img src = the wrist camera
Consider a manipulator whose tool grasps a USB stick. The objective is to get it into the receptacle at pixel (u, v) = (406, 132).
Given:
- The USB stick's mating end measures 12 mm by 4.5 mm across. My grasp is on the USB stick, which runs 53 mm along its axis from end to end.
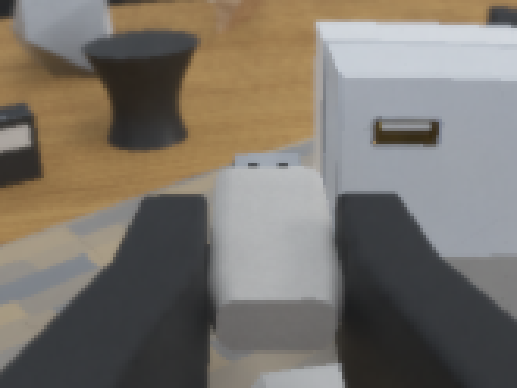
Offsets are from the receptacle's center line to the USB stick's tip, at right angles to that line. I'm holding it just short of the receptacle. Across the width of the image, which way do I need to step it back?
To the right.
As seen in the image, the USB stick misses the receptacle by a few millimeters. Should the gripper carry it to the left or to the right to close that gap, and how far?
To the right, 27.2 mm
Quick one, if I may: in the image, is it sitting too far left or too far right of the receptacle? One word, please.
left
